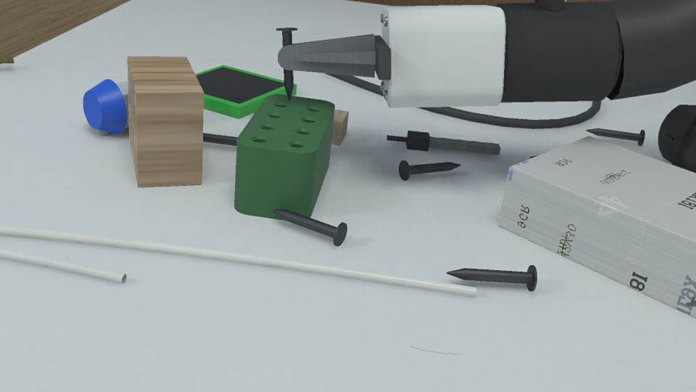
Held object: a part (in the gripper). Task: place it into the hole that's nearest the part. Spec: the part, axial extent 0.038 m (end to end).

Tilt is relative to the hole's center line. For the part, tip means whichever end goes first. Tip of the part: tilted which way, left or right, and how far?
6° to the right
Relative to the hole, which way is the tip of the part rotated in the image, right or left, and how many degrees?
Right, 6 degrees
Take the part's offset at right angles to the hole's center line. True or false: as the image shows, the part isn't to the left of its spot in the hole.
True
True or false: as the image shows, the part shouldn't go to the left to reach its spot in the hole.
False
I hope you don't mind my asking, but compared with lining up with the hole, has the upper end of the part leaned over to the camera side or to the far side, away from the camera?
Far side
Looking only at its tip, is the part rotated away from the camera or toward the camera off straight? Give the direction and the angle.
Toward the camera, 10°
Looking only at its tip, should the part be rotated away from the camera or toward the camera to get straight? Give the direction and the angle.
Away from the camera, 10°
